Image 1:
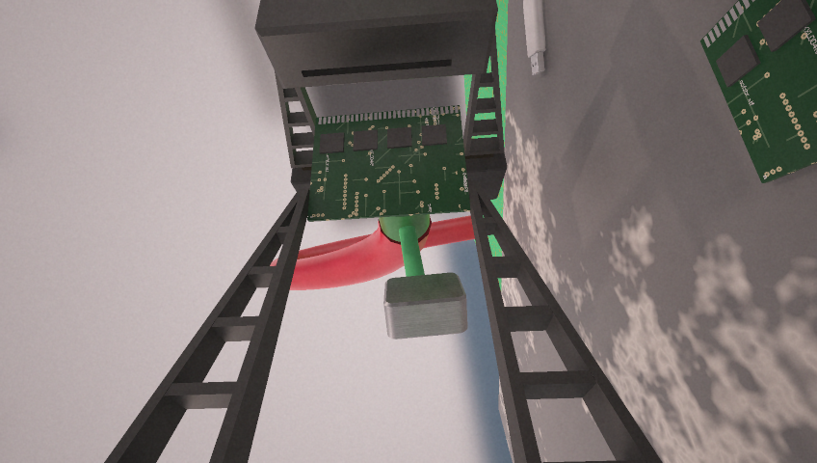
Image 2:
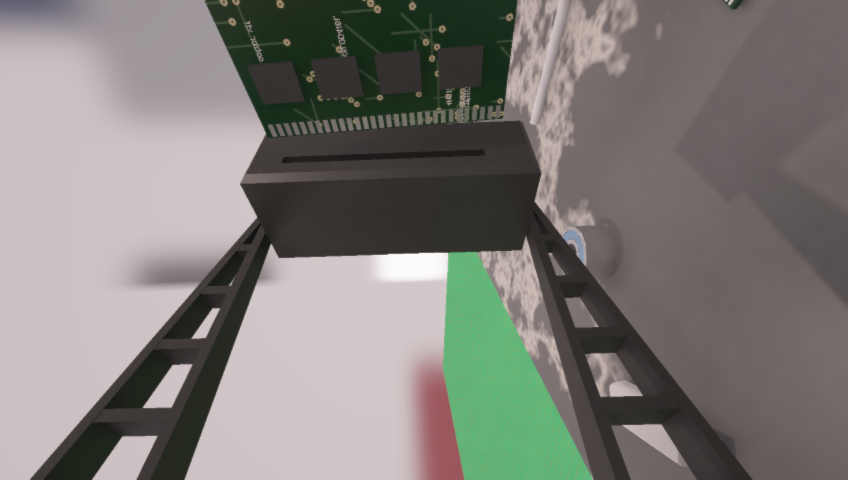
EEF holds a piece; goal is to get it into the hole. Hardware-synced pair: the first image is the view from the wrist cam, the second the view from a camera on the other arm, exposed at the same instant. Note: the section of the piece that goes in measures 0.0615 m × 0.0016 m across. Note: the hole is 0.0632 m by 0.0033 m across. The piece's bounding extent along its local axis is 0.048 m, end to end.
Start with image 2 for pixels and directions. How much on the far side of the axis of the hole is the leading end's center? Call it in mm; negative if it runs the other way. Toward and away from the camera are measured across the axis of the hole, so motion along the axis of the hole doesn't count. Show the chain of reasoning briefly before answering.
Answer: Image 2: leading end at [385, 127], hole at [383, 156]
Image 1: leading end at [386, 112], hole at [376, 68]
Let g be the gap along the axis, d the offset away from image 2's camera, and s the offset to the right in image 2
s ≈ 1.7 mm
In image 2 it looks 7.3 mm out along the axis: 0.83 g + 0.56 d - 0.01 s = 7.3
In image 1 it looks 16.9 mm out along the axis: 0.64 g - 0.74 d - 0.19 s = 16.9
Solving: g = 15.5 mm, d = -9.9 mm
Final answer: -9.9
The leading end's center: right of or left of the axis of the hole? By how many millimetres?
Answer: 1.7 mm right
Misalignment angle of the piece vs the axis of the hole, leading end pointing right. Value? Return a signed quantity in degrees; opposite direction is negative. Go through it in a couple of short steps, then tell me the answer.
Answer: Leading end at [385, 127]
20 mm back along its center line: [372, 47]
If it were straight, that would be at [374, 45]
The difference has a component of 2.7 px left
At about 4.55 px/mm, that's 2.7 / 4.55 = 0.6 mm
Its rear end leans asin(0.6 / 20) = 2° that way, so its leading end points right
Final answer: 2
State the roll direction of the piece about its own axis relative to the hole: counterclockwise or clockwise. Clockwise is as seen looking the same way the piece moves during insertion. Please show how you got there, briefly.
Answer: Across its leading end, its midline runs from [272, 136] to [498, 117]
Matched to the hole, that would run from [273, 133] to [499, 120]
So it's rolled about 2° counterclockwise
Final answer: Counterclockwise
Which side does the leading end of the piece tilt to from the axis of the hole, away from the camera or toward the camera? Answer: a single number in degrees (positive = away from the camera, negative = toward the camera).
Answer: 3
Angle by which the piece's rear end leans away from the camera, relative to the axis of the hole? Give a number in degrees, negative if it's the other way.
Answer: -3
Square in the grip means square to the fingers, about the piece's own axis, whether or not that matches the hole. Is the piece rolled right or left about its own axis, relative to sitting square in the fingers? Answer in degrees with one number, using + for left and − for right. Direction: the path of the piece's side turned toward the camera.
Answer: -2
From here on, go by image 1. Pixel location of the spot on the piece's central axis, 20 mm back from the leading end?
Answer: [387, 152]
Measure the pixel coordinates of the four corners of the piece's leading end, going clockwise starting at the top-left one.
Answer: [318, 116], [457, 104], [456, 107], [319, 119]
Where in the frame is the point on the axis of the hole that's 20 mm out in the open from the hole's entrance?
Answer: [377, 104]
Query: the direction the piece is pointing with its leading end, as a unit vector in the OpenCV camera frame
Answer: [-0.03, -0.93, 0.37]
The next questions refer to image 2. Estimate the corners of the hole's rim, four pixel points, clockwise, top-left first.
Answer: [283, 156], [483, 149], [485, 155], [281, 163]
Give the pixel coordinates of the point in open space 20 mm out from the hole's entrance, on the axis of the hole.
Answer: [374, 94]
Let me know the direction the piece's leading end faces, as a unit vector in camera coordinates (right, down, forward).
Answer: [0.06, 0.63, 0.78]
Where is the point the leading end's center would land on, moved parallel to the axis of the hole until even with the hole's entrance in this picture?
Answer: [391, 174]
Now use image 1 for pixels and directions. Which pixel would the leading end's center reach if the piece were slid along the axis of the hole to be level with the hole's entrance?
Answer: [386, 85]
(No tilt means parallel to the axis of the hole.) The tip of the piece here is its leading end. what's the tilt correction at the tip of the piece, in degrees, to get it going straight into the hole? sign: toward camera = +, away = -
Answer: -3°
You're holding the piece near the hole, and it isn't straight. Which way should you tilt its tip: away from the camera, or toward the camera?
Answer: away
